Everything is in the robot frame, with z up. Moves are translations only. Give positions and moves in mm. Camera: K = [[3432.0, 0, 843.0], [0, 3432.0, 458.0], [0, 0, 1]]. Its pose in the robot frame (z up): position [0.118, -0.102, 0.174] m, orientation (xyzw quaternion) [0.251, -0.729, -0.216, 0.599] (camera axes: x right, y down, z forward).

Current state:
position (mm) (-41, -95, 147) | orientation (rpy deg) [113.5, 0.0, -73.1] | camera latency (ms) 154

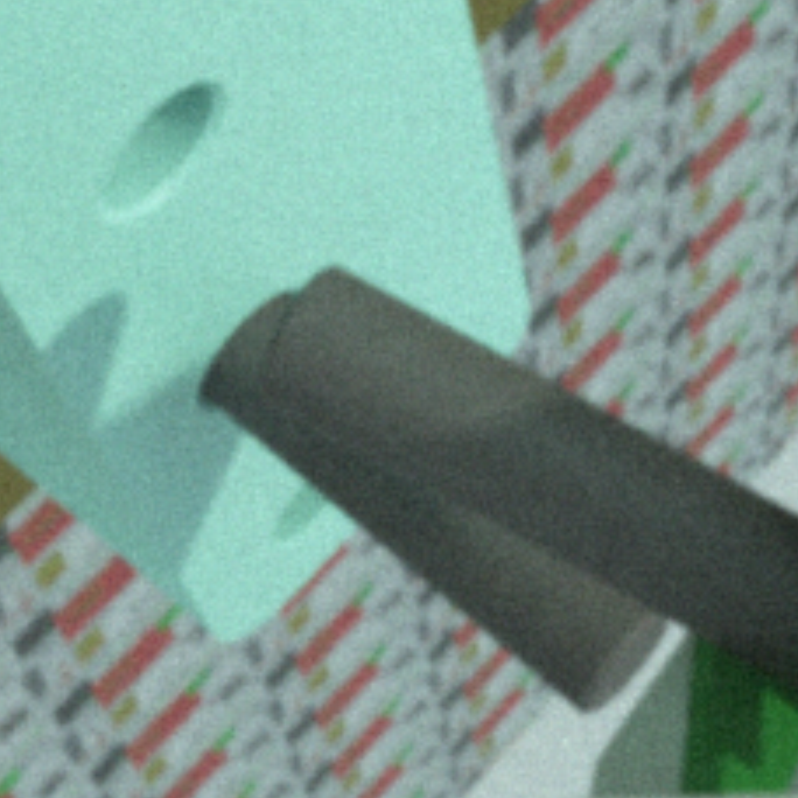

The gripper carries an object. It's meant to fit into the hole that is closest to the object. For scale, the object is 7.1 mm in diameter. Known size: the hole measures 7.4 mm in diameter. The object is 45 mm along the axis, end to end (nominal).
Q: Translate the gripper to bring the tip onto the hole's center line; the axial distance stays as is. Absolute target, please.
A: (-40, -98, 147)
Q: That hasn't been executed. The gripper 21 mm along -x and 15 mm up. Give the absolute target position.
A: (-62, -95, 162)
